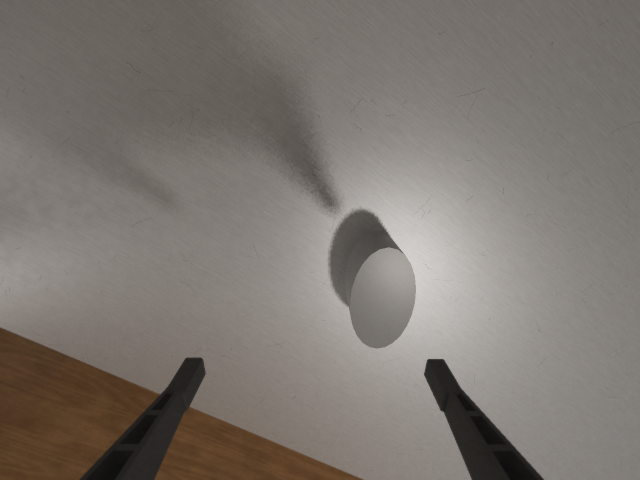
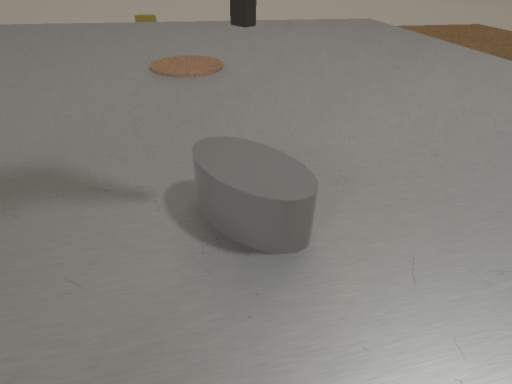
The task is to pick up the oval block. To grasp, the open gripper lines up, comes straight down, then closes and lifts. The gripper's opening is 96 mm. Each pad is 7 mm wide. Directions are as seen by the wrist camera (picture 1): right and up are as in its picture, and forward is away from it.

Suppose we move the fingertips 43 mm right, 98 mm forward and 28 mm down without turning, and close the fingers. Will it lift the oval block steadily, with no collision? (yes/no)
no

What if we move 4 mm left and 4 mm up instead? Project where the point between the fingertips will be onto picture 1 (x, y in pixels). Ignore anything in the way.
[306, 356]

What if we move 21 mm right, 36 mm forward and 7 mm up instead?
[353, 323]

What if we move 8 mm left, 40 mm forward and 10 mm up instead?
[303, 315]

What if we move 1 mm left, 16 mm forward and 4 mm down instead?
[313, 359]
